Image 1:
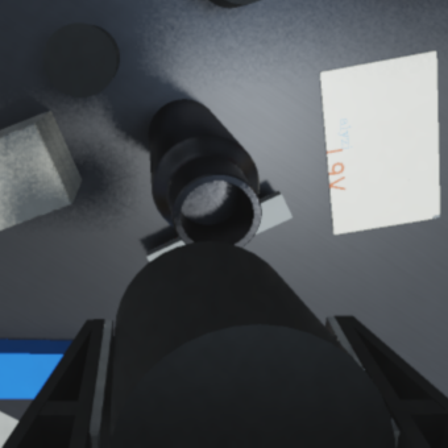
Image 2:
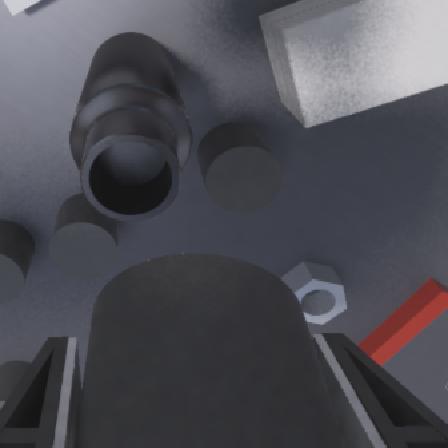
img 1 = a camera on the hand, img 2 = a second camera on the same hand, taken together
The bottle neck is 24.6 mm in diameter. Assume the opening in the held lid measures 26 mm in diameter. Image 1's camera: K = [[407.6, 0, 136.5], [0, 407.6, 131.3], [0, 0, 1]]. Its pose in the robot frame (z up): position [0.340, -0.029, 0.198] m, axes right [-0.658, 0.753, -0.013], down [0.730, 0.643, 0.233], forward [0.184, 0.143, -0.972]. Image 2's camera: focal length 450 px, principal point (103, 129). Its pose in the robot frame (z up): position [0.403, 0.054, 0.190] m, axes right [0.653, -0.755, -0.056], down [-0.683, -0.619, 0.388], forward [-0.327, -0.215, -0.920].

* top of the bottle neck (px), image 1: (217, 215)
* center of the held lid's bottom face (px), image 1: (206, 329)
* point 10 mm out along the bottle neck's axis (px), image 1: (224, 233)
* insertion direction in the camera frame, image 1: [0.01, -0.23, 0.97]
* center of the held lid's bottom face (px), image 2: (194, 324)
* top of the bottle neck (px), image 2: (130, 179)
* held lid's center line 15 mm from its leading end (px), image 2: (203, 434)
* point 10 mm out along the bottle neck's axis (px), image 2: (130, 202)
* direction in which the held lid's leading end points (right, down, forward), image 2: [0.10, -0.53, 0.84]
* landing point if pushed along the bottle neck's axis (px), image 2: (170, 179)
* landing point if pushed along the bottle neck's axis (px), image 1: (181, 216)

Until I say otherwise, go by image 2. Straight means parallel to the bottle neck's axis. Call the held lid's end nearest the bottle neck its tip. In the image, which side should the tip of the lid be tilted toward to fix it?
Left

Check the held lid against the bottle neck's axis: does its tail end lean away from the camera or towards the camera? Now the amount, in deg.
away, 9.0°

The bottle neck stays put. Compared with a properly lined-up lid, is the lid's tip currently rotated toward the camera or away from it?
The tip is rotated 9.0° toward the camera.

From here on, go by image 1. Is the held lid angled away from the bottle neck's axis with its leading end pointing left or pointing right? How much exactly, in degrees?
left, 5.1°
